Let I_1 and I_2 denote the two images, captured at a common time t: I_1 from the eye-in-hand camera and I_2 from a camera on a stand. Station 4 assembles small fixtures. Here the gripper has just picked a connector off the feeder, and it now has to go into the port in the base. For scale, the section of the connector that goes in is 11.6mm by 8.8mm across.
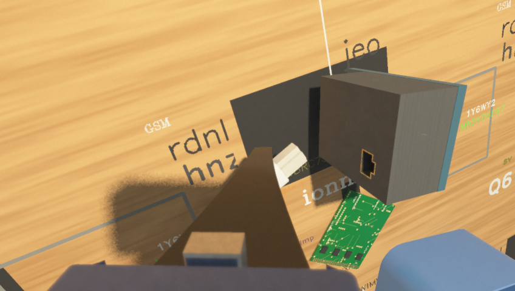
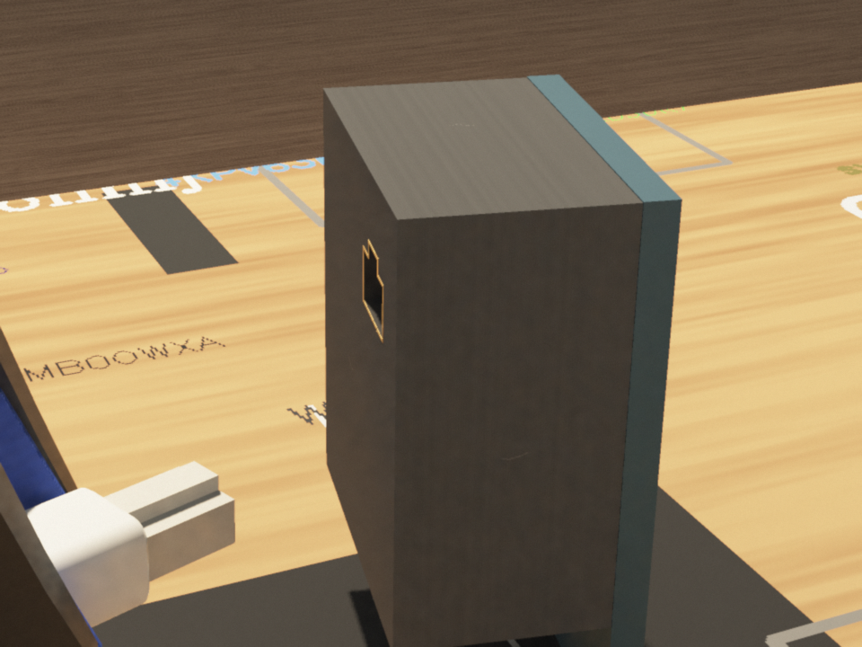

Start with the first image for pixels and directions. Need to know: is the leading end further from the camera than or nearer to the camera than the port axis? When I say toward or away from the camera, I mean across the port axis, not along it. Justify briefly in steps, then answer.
The first image: leading end at (299, 151), port at (366, 163)
The second image: leading end at (208, 503), port at (373, 293)
Let g be the gap along the axis, d the offset away from the first image's camera, and s the offset downward in the first image
s ≈ -13.1 mm
In the first image it looks 32.5 mm out along the axis: 0.81 g + 0.58 d + 0.03 s = 32.5
In the second image it looks 26.1 mm across the axis (down is positive): 1.0 d - 0.06 s = 26.1
Solving: g = 22.5 mm, d = 25.3 mm
Answer: Further
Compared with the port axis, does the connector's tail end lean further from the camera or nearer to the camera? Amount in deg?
Further, 15°
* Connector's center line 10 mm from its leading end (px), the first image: (286, 163)
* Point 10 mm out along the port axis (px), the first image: (349, 167)
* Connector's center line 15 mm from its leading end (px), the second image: (115, 543)
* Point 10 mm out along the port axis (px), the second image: (296, 299)
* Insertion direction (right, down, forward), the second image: [0.97, -0.08, 0.21]
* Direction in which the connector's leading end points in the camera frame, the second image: [0.70, -0.27, 0.66]
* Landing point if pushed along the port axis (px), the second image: (372, 487)
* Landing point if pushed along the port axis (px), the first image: (334, 145)
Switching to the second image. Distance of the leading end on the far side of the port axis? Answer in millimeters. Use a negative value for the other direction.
+13.0
